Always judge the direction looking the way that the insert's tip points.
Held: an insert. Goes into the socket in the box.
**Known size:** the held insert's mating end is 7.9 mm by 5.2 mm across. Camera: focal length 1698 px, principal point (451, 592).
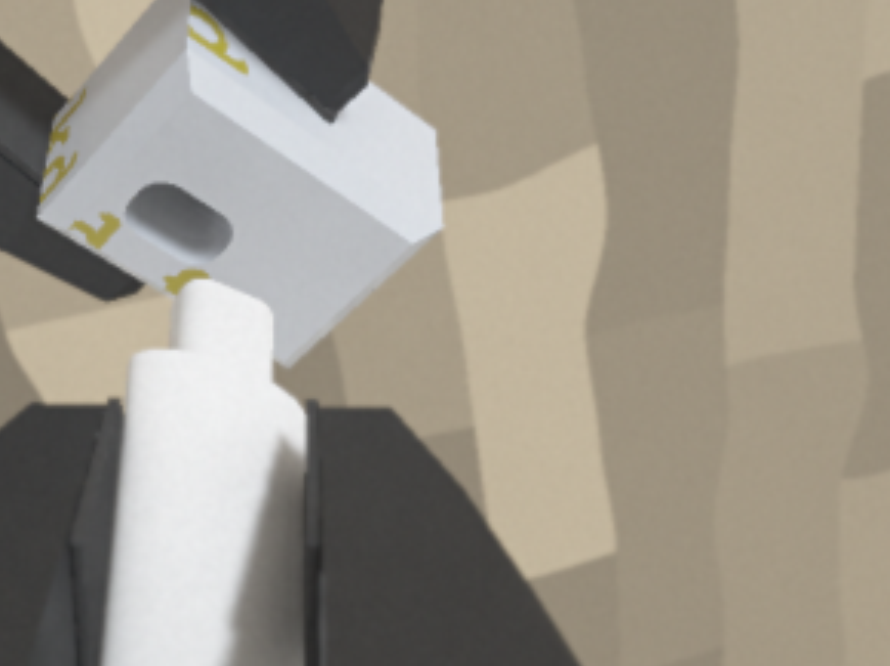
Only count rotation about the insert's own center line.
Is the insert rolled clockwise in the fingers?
yes
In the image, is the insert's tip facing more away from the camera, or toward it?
away
